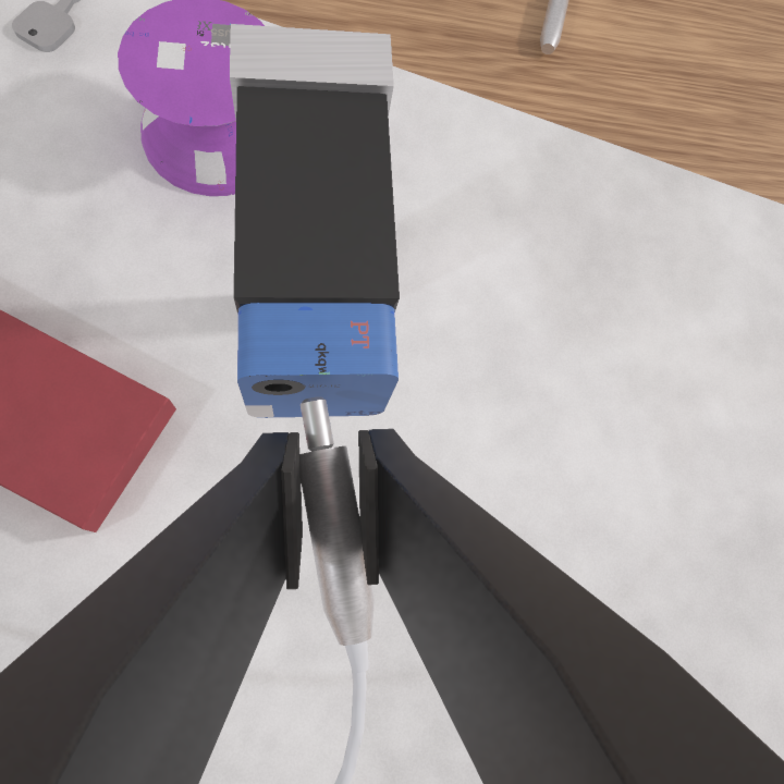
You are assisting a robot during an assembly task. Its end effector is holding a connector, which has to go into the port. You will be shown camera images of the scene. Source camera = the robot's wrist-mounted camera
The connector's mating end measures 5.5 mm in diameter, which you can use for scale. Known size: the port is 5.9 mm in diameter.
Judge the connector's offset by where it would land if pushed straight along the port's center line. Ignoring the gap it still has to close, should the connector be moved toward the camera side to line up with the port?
No
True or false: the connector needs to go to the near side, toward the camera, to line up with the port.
False
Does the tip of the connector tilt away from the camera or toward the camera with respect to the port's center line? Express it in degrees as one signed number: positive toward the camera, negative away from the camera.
9
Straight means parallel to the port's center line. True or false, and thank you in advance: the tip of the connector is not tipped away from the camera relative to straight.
True
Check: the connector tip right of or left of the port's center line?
Right
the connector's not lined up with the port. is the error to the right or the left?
to the right
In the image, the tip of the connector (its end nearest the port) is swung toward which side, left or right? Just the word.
left
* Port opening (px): (278, 387)
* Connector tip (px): (312, 398)
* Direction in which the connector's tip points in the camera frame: [-0.19, -0.98, 0.10]
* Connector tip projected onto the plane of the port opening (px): (312, 385)
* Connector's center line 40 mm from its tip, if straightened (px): (316, 599)
